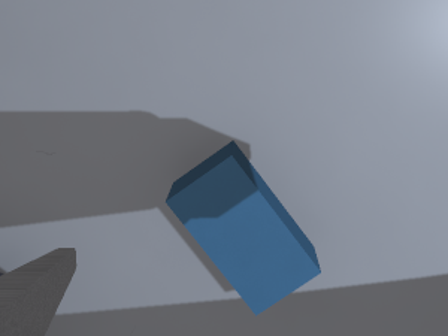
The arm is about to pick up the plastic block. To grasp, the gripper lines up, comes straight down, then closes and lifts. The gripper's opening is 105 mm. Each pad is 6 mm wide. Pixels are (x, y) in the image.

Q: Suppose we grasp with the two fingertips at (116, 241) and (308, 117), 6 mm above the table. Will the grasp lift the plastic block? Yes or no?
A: Yes
